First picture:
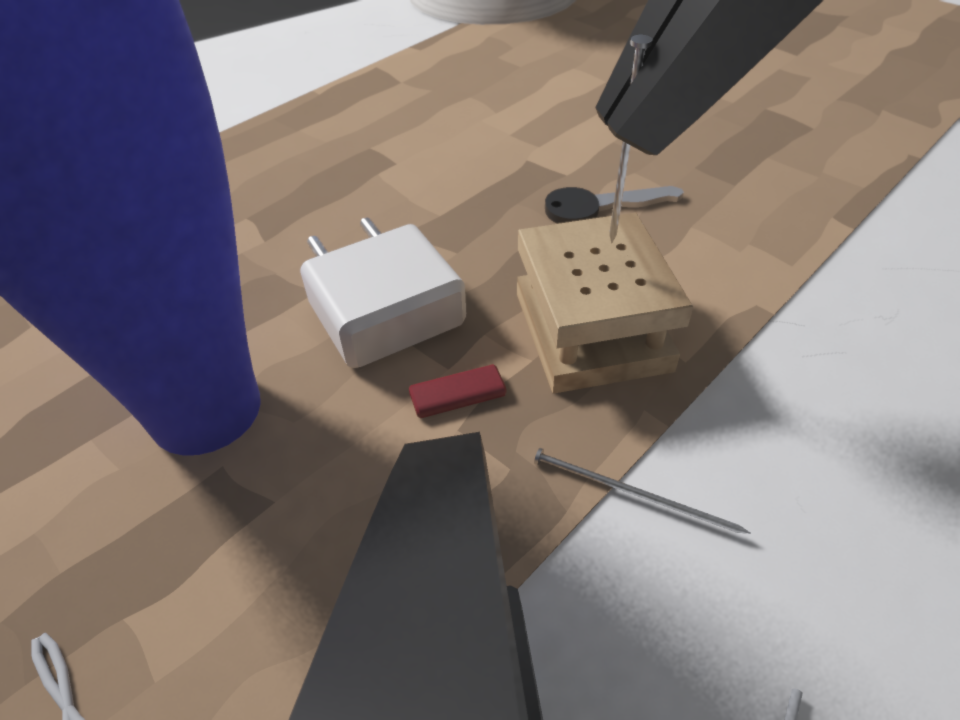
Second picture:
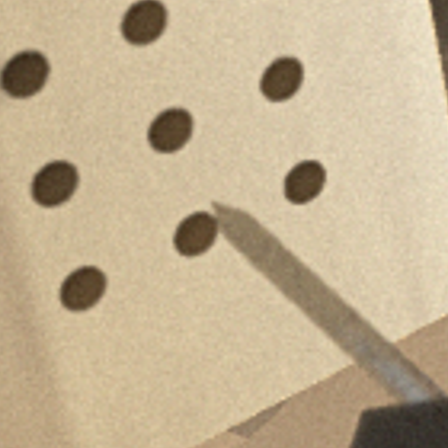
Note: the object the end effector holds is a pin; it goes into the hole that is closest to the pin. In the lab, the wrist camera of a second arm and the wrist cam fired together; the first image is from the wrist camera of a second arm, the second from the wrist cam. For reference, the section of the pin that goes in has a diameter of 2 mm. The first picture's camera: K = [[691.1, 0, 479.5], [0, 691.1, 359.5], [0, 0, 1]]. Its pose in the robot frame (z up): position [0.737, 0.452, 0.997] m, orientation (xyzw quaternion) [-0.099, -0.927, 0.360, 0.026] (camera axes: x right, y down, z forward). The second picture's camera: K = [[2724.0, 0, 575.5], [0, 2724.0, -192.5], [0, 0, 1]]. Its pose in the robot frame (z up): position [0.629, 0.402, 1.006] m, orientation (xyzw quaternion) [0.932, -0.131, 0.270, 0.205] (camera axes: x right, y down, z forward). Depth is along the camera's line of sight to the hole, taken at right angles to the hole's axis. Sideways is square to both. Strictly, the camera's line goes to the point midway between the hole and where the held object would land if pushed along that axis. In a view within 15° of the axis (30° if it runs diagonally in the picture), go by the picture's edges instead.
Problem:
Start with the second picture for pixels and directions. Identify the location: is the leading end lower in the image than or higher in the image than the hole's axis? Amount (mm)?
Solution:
1.5 mm lower
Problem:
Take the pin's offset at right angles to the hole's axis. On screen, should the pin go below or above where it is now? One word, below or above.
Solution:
above
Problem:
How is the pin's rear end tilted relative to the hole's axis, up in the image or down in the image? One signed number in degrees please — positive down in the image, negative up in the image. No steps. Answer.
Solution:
0
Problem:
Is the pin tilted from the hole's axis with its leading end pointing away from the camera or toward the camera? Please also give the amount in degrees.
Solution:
0°
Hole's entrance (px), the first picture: [604, 268]
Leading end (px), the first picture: [611, 243]
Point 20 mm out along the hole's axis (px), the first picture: [612, 207]
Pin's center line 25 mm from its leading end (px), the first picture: [623, 160]
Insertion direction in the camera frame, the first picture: [0.02, 0.67, 0.74]
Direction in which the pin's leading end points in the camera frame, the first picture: [0.02, 0.67, 0.74]
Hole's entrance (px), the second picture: [170, 130]
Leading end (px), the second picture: [213, 203]
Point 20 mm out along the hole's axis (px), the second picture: [332, 277]
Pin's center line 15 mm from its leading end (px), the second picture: [339, 321]
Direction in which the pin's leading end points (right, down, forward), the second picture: [-0.56, -0.31, 0.77]
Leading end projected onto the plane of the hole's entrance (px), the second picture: [152, 147]
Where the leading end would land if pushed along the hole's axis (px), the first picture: [608, 266]
